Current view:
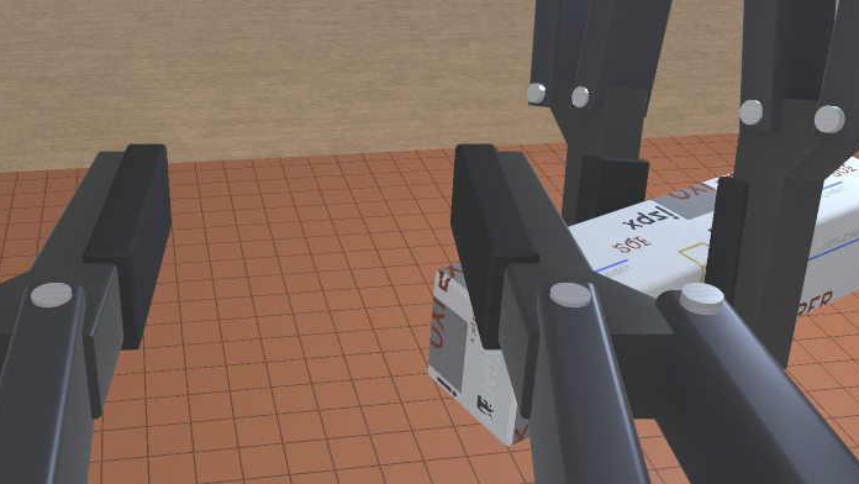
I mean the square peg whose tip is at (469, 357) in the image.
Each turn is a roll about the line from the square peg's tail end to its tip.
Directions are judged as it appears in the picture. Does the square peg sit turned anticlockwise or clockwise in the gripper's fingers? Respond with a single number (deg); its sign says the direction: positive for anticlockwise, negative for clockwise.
-16.6
